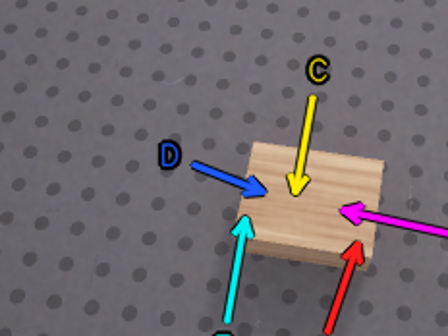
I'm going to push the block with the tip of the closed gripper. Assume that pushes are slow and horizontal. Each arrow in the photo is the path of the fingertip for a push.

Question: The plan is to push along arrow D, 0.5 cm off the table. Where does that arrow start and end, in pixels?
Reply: From [194, 165] to [262, 191]

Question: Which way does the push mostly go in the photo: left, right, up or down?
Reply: right

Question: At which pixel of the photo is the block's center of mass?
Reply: [310, 206]

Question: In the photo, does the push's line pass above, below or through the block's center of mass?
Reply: Through it

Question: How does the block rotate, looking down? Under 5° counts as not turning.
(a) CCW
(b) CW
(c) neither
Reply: c
